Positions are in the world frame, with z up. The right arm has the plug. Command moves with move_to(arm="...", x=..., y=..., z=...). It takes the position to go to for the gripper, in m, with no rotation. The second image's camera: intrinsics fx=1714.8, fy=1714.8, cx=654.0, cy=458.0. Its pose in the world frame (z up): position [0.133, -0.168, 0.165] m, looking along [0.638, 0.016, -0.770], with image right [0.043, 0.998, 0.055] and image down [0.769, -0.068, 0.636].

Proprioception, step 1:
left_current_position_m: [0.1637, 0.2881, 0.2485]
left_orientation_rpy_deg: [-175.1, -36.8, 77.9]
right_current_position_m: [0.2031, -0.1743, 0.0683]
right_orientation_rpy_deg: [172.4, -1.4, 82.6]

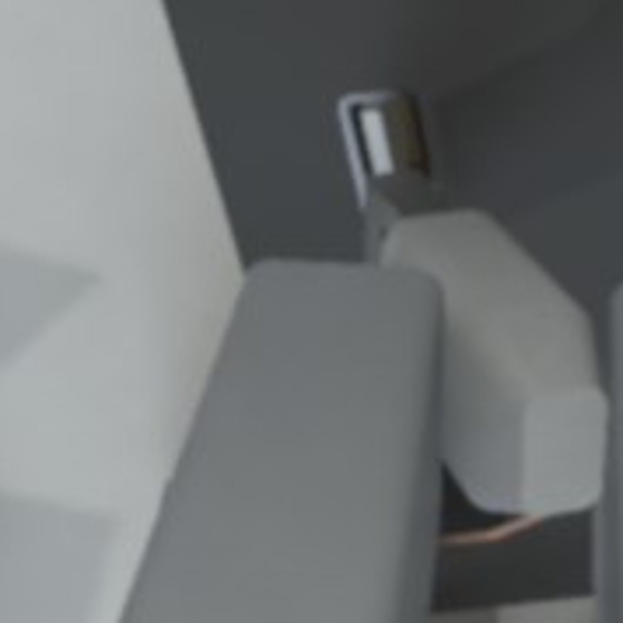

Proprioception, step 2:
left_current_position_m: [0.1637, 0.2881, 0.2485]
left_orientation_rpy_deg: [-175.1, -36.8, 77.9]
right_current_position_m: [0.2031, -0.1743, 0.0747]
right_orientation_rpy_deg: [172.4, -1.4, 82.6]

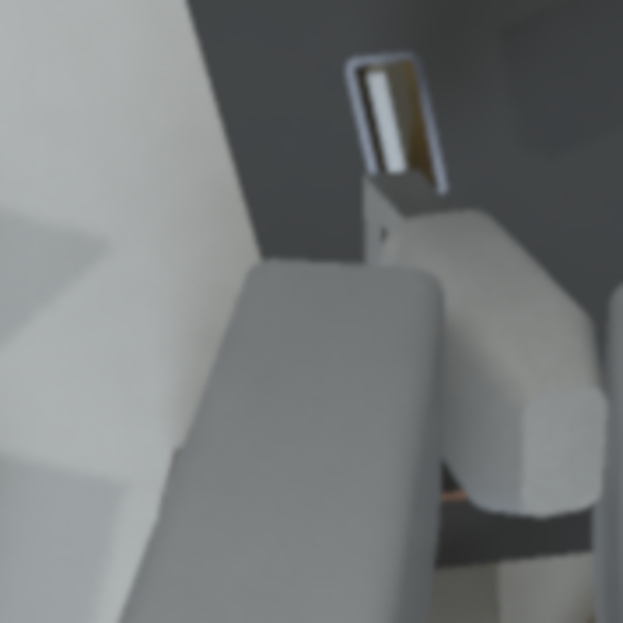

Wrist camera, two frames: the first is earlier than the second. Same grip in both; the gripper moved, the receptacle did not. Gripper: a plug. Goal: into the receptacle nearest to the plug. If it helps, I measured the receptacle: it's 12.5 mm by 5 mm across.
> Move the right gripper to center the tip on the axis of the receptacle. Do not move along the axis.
move_to(arm="right", x=0.2002, y=-0.1744, z=0.0747)
